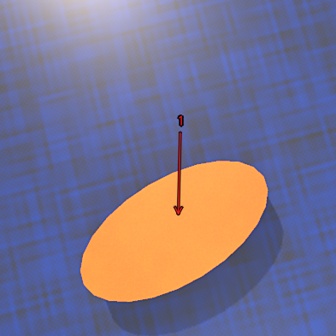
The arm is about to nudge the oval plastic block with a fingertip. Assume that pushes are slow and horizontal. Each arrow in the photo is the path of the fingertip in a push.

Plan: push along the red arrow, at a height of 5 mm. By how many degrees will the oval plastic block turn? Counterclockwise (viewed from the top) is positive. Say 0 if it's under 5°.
0
